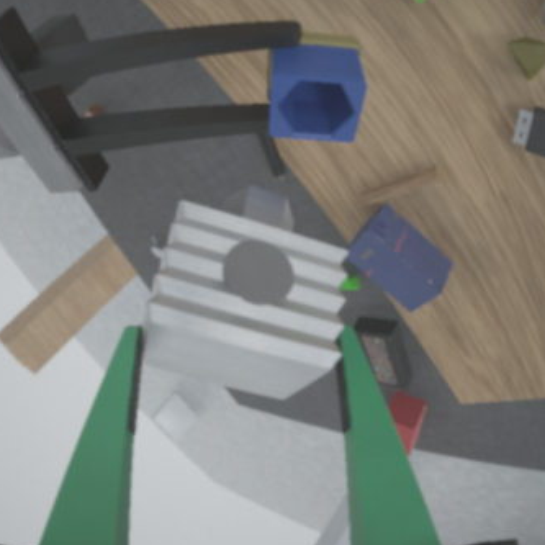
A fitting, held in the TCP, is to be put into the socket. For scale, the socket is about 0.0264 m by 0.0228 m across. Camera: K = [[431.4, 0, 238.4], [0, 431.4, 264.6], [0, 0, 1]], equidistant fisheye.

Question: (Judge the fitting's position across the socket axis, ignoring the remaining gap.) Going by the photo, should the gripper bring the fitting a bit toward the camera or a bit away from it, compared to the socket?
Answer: A bit toward the camera, 17 mm.
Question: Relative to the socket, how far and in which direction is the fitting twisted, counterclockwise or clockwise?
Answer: It's twisted 14° clockwise.
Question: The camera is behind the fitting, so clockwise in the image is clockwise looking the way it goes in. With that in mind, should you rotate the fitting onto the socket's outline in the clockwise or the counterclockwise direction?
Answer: Rotate it in the counterclockwise direction.
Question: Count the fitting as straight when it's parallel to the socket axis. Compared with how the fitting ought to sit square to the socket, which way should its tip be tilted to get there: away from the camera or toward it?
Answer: Toward it
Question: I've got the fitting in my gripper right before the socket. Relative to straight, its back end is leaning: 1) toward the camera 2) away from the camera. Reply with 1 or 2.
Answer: 1
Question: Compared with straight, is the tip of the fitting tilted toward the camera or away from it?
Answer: The tip is tilted 2° away from the camera.
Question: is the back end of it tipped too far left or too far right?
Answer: left
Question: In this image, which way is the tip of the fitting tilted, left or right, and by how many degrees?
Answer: Right, 6 degrees
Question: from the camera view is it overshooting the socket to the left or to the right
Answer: to the left
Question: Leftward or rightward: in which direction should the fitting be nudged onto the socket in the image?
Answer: Rightward
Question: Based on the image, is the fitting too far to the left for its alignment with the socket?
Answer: Yes
